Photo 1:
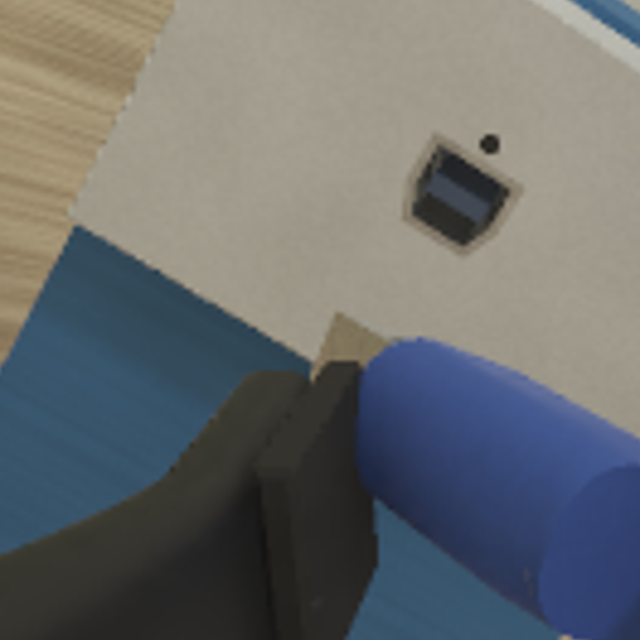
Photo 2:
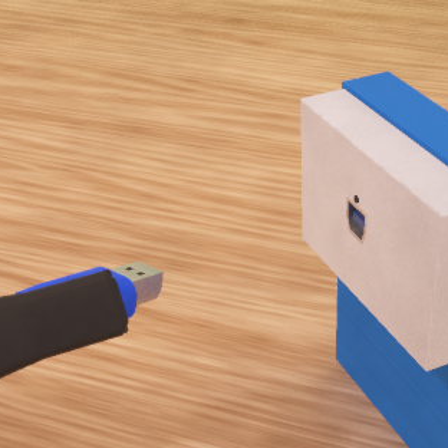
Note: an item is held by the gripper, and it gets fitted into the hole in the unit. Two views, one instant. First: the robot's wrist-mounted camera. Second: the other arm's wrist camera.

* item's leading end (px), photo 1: (365, 377)
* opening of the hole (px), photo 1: (456, 199)
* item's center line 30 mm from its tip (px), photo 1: (592, 526)
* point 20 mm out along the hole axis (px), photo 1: (426, 247)
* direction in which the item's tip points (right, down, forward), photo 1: [-0.56, -0.34, 0.75]
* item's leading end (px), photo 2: (149, 280)
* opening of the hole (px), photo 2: (356, 221)
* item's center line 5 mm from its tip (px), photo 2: (135, 285)
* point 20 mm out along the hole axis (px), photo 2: (287, 241)
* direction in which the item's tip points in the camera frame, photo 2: [0.55, -0.30, 0.78]
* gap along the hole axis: 56.9 mm
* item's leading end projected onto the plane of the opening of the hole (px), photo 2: (358, 221)
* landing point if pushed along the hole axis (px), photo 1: (471, 198)
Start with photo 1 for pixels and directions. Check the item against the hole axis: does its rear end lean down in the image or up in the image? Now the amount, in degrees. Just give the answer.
0°
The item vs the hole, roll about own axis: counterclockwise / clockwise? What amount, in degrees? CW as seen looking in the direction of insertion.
counterclockwise, 4°
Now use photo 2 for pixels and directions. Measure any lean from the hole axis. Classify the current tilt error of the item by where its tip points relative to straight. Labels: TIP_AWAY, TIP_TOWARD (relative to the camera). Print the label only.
TIP_AWAY
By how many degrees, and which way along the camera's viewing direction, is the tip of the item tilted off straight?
34° away from the camera
